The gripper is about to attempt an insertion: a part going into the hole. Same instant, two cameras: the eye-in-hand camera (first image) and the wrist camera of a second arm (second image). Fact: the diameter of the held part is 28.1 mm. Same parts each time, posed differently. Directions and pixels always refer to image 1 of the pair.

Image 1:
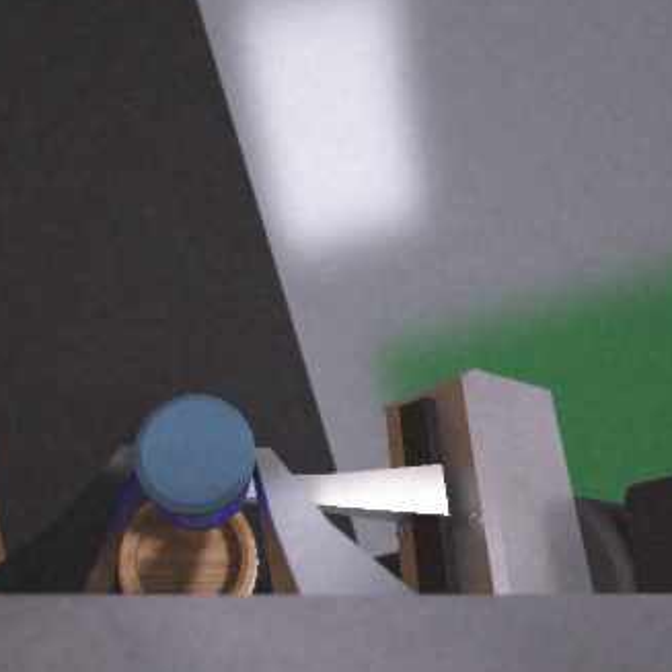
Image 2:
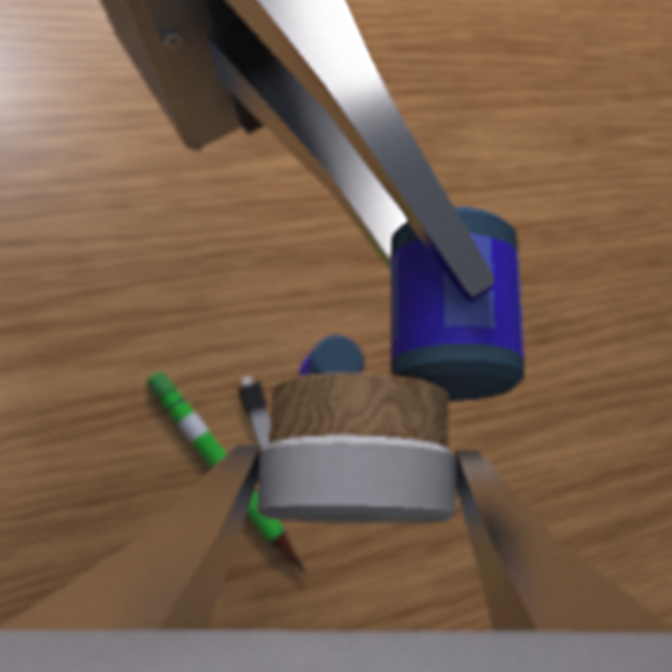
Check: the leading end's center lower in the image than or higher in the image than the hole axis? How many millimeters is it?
Higher, 20.1 mm
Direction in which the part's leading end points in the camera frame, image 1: [-0.04, 0.38, 0.92]
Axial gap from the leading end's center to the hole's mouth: 1.2 mm

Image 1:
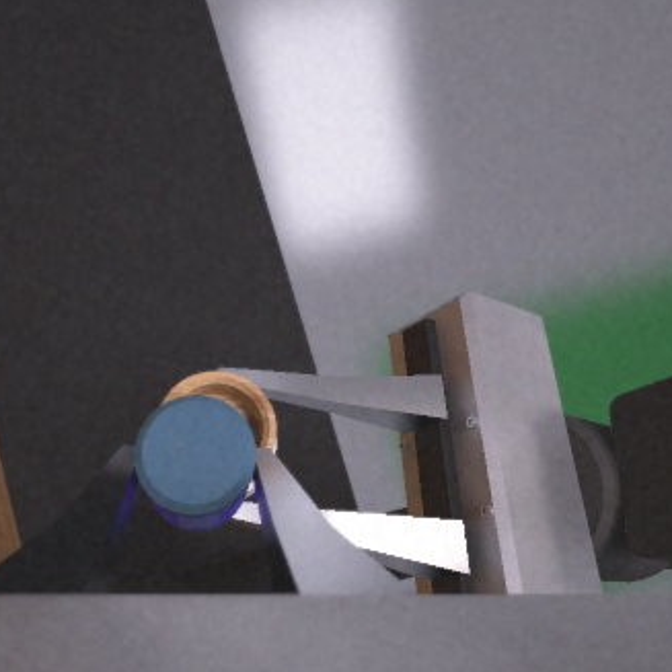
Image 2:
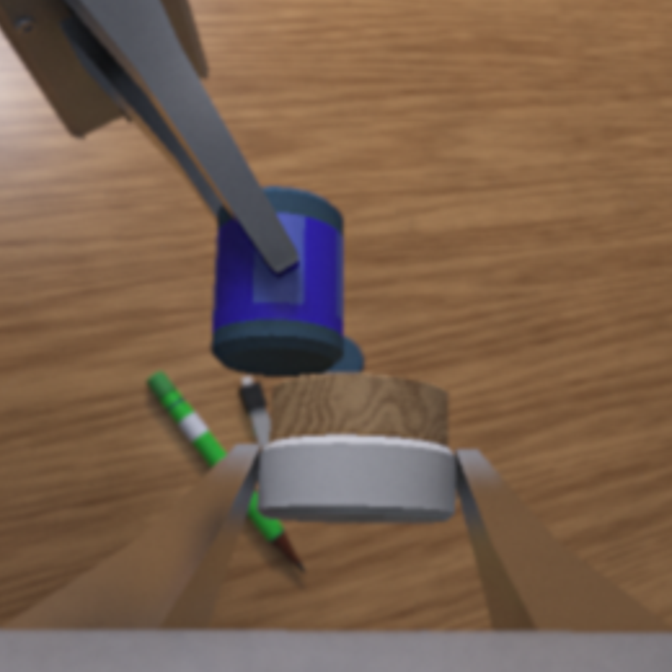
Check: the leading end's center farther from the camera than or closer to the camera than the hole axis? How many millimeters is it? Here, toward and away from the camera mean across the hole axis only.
Closer, 18.4 mm
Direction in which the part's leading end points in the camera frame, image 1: [-0.06, 0.37, 0.93]
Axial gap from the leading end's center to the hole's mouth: 6.9 mm

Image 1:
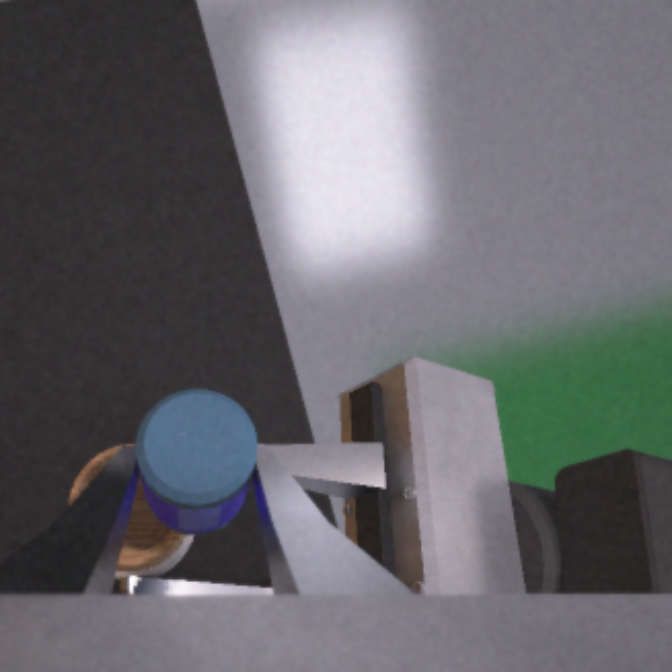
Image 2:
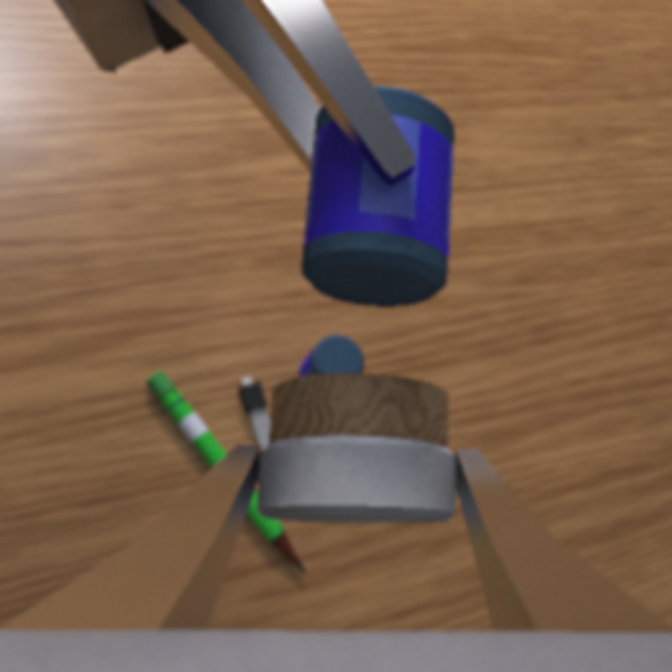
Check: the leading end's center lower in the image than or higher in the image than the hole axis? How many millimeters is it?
Higher, 1.1 mm
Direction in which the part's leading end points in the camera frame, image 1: [-0.08, 0.47, 0.88]
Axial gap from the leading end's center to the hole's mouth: 16.7 mm

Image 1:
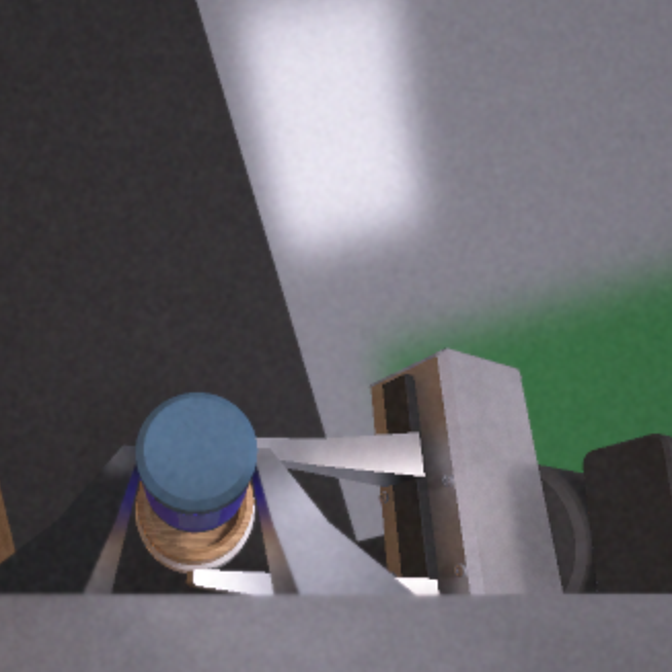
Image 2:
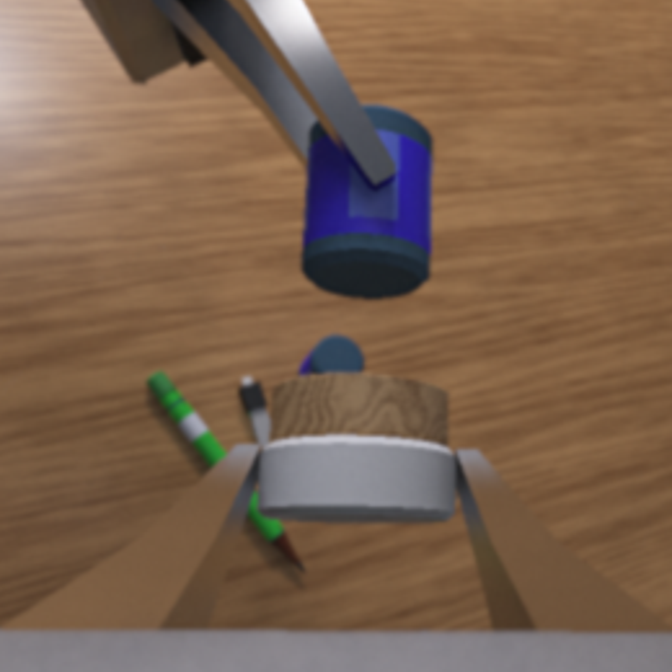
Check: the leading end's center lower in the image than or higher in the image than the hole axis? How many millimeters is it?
0.0 mm
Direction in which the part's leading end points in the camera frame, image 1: [-0.08, 0.41, 0.91]
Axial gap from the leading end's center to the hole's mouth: 24.6 mm

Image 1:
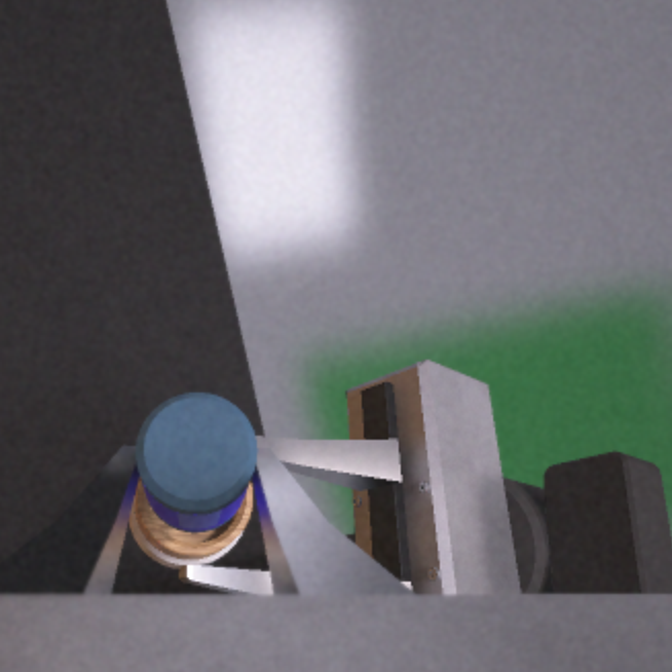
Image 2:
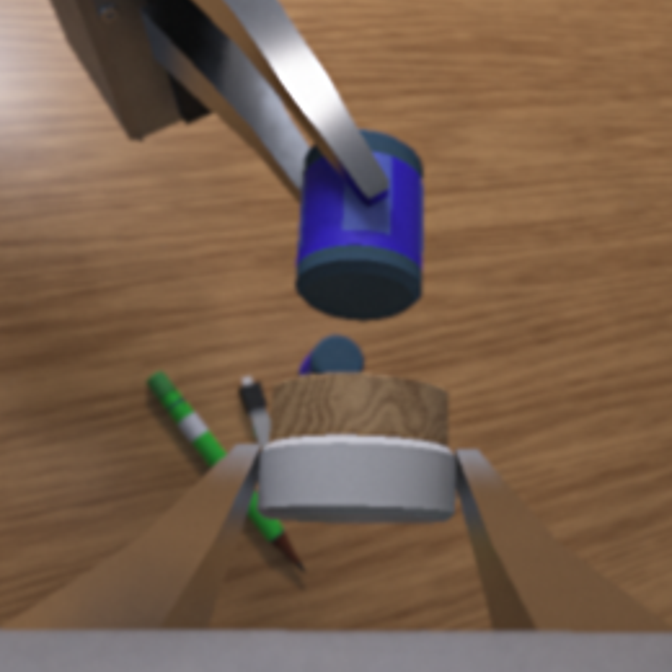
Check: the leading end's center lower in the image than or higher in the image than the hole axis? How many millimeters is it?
Lower, 1.3 mm
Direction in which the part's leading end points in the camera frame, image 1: [-0.08, 0.41, 0.91]
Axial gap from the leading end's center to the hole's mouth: 21.7 mm
